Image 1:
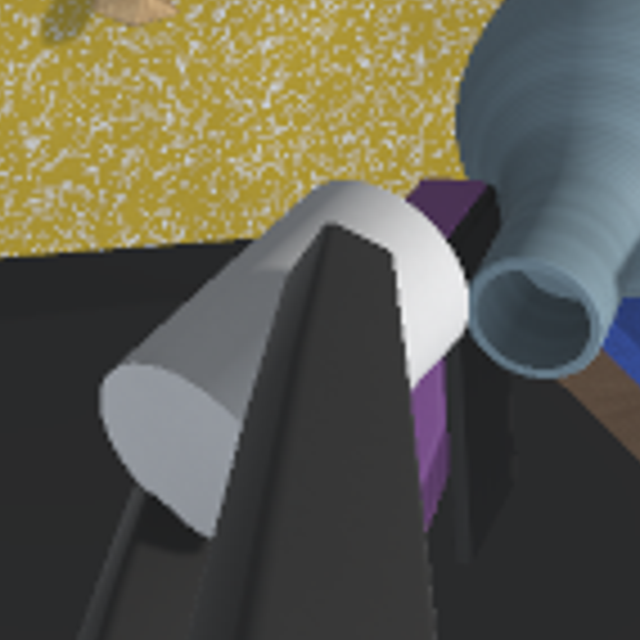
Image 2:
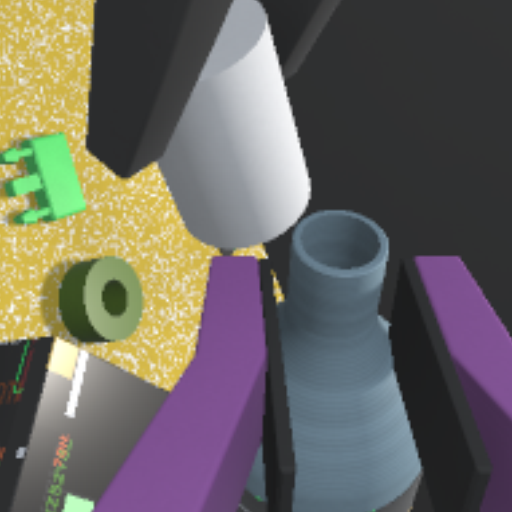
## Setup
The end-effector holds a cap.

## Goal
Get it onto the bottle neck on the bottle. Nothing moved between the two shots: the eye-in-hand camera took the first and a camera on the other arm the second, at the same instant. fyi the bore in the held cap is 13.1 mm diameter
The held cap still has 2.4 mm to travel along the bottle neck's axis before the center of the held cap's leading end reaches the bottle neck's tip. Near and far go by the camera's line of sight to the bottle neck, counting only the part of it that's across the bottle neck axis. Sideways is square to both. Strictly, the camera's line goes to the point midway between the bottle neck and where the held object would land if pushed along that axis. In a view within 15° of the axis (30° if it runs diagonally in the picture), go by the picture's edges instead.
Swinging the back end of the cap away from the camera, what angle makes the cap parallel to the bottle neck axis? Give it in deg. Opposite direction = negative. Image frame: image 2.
7
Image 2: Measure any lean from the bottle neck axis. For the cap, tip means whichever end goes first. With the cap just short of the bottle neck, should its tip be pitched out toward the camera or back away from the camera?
Out toward the camera
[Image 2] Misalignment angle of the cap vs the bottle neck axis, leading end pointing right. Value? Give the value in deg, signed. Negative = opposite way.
14
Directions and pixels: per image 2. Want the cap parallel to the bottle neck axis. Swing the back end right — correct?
yes
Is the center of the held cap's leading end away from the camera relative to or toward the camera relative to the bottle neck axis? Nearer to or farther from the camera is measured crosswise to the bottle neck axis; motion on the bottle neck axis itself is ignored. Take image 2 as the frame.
away
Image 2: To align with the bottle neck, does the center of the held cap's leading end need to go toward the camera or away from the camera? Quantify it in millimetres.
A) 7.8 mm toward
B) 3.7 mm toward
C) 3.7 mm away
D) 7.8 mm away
B
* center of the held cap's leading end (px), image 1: (382, 266)
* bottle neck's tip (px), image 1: (532, 320)
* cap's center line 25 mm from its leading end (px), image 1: (189, 457)
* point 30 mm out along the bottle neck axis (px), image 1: (412, 561)
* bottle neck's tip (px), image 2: (340, 240)
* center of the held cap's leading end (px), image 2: (245, 198)
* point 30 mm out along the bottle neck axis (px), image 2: (370, 17)
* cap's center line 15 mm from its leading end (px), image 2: (213, 109)
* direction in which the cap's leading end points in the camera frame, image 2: [0.28, 0.69, 0.67]
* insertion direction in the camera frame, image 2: [0.02, 0.77, 0.64]
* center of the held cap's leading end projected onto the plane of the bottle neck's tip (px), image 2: (244, 212)
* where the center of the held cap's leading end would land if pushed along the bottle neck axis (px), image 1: (392, 251)
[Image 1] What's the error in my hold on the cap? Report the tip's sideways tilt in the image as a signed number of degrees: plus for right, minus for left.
11°
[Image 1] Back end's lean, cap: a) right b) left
b
